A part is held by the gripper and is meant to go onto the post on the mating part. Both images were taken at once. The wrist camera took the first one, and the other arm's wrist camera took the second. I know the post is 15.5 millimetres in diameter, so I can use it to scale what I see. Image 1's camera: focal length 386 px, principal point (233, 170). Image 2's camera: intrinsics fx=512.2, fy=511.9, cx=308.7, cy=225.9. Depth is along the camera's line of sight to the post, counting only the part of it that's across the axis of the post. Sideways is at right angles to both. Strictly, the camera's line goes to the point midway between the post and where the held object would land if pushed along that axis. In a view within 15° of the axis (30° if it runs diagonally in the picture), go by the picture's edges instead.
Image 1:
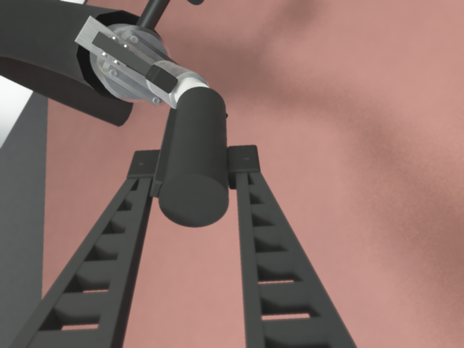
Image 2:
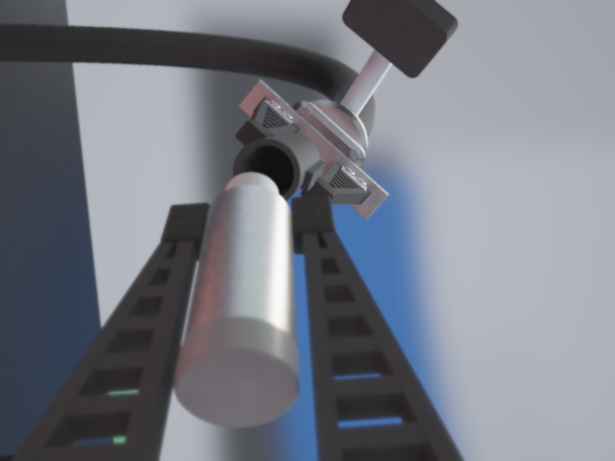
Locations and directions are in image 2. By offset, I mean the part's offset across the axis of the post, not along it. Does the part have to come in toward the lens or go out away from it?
in

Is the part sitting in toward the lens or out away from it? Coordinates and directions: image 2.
out

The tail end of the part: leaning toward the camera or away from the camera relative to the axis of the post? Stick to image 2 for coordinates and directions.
away

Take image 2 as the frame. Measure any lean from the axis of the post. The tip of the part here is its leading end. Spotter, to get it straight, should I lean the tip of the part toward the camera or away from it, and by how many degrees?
Away from the camera, 23°

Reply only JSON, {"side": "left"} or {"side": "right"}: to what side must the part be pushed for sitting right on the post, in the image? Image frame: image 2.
{"side": "left"}

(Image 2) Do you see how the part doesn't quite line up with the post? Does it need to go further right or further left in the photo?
It needs to go further left.

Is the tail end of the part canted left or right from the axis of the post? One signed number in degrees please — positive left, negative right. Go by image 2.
-12

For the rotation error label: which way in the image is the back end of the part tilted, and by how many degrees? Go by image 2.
Right, 12°

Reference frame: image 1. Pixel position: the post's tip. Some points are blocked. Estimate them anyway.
(203, 101)

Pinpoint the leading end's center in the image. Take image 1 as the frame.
(201, 109)

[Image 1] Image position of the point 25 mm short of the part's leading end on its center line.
(198, 141)

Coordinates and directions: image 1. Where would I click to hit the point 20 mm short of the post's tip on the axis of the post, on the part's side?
(220, 111)

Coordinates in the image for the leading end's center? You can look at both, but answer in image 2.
(266, 173)

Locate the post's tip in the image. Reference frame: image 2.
(252, 181)

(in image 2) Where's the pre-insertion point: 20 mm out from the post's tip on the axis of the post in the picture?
(255, 148)

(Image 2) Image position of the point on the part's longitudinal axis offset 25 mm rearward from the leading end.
(280, 166)

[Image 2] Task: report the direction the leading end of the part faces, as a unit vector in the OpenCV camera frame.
[-0.12, 0.20, -0.97]

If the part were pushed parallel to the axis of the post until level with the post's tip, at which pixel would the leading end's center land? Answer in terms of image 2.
(265, 191)

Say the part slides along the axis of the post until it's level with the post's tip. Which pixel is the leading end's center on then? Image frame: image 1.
(193, 104)
